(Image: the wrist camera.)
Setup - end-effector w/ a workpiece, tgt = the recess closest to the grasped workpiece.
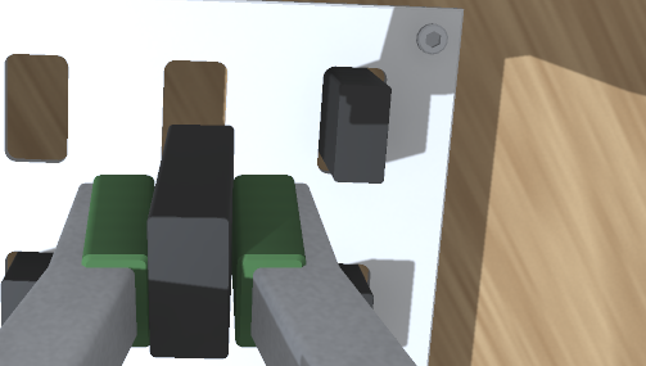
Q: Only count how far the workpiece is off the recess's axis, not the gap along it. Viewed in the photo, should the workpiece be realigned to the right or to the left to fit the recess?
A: Left

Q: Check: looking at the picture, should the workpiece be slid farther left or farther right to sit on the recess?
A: Farther left

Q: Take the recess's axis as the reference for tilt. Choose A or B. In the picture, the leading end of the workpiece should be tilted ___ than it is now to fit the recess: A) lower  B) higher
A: A

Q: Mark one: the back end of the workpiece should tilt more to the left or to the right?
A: right
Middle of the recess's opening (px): (194, 115)
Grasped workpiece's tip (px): (201, 185)
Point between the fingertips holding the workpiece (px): (193, 218)
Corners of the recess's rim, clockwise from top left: (164, 59), (228, 62), (223, 169), (160, 167)
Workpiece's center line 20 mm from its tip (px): (194, 244)
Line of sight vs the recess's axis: 9°

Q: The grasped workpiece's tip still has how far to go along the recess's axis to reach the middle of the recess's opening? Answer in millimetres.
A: Can't tell exactly when looking along the axis: probably 41 to 63 mm. A side view would settle it.
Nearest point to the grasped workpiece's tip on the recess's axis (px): (194, 183)
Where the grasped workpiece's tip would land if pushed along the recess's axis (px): (199, 116)
